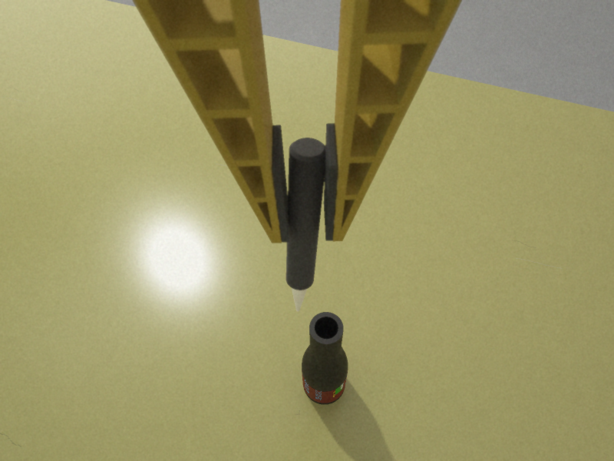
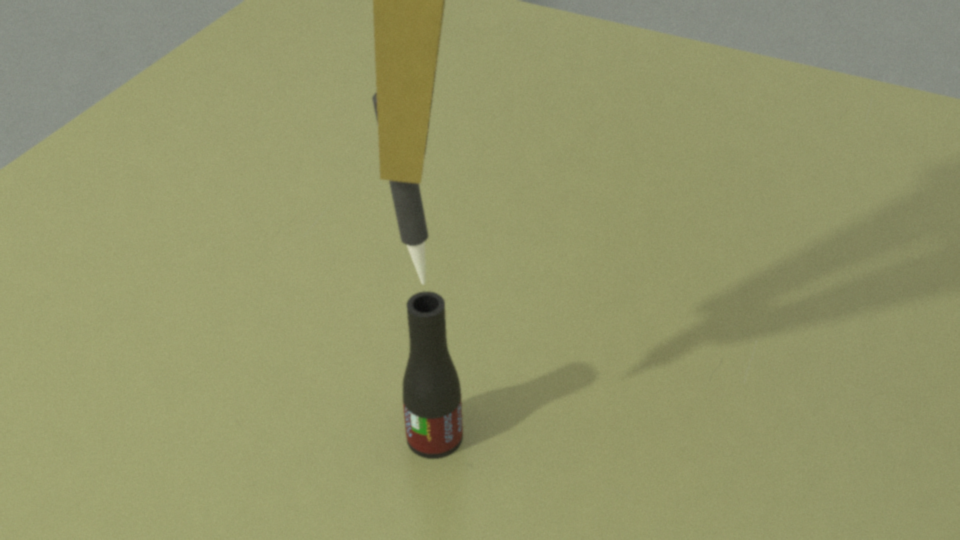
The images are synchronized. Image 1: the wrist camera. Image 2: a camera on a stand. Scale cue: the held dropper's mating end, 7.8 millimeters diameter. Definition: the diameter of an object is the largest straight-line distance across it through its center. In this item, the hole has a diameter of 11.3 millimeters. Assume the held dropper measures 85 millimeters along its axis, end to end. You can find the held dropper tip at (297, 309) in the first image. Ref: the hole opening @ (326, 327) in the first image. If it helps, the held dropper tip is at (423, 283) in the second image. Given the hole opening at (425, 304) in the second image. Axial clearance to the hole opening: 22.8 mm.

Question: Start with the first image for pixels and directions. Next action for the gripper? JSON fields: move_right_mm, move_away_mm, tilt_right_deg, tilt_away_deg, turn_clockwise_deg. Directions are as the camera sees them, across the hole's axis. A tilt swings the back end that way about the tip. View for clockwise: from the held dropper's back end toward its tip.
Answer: {"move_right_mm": 12.6, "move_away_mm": 1.6, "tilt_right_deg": -4, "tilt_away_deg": -6, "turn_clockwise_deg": 0}
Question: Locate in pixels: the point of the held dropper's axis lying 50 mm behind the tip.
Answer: (303, 230)
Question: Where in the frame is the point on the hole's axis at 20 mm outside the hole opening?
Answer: (327, 308)
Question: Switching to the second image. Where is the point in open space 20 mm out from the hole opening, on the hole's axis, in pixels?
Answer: (423, 268)
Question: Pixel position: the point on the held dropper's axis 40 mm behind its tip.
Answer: (407, 199)
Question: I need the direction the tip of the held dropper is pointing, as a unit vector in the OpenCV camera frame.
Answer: [0.12, 0.80, 0.58]
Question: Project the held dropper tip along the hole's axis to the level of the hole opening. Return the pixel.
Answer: (426, 324)
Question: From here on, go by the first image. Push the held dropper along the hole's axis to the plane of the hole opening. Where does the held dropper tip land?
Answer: (299, 331)
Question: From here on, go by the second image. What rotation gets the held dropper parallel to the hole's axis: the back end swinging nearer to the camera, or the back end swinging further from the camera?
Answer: nearer
